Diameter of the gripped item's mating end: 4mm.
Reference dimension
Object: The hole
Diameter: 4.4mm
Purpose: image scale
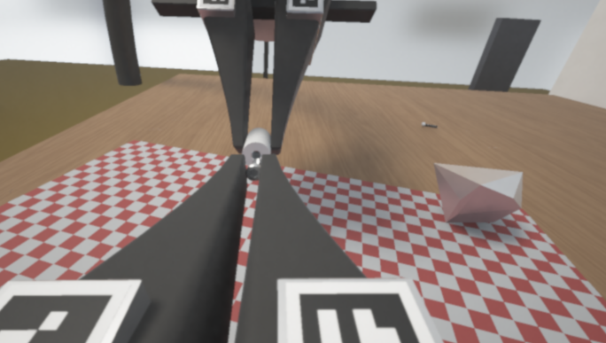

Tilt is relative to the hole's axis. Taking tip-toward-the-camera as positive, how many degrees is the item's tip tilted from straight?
-11 degrees
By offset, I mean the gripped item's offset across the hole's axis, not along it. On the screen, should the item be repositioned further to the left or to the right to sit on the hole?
It should be repositioned further to the left.
